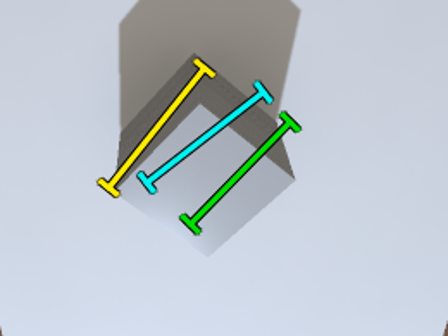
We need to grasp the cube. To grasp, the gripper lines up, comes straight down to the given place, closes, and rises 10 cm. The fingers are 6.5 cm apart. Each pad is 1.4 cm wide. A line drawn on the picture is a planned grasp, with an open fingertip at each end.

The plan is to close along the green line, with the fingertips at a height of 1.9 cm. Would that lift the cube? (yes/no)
yes
